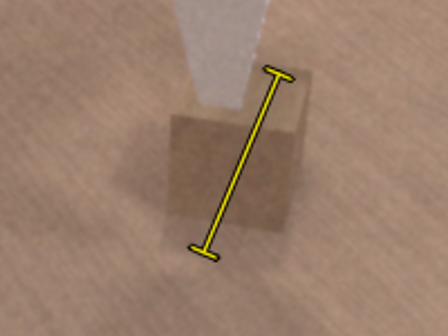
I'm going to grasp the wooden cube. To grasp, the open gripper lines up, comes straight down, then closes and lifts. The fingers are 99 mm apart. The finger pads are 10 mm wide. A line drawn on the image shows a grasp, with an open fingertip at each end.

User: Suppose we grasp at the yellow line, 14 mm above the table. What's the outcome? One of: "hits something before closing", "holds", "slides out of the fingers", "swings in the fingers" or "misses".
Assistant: holds
